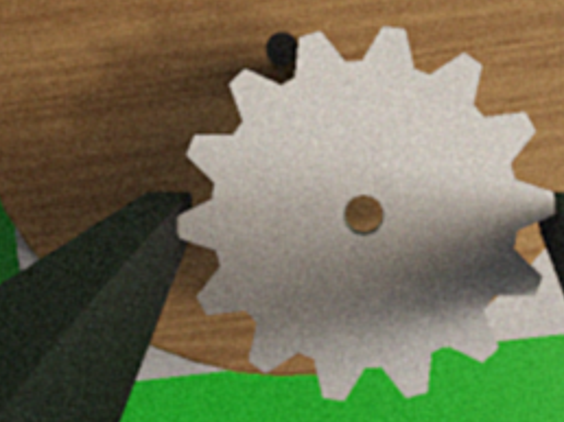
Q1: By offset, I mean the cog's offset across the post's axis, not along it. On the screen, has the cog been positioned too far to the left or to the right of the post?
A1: It has been positioned too far to the right.
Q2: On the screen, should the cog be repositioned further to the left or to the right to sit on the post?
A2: It should be repositioned further to the left.
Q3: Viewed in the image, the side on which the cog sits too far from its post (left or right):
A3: Right
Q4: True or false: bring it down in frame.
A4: False
